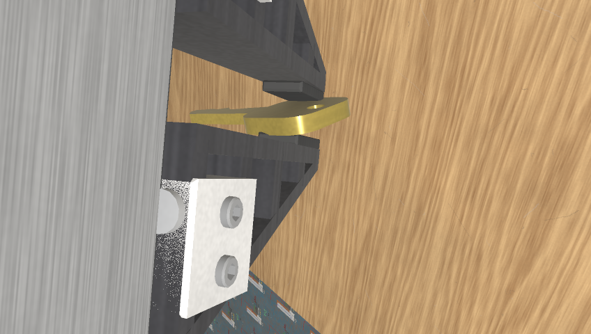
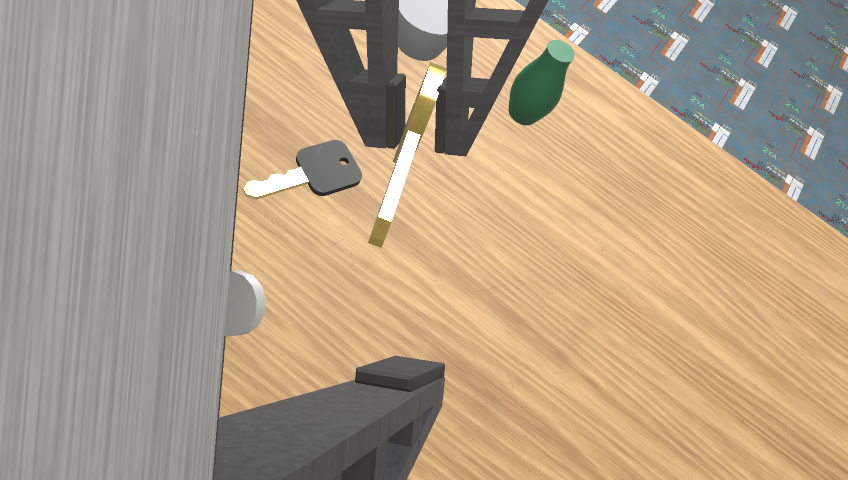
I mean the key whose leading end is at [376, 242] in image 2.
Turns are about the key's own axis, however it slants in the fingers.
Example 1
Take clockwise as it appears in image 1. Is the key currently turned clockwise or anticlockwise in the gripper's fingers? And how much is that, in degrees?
21° anticlockwise
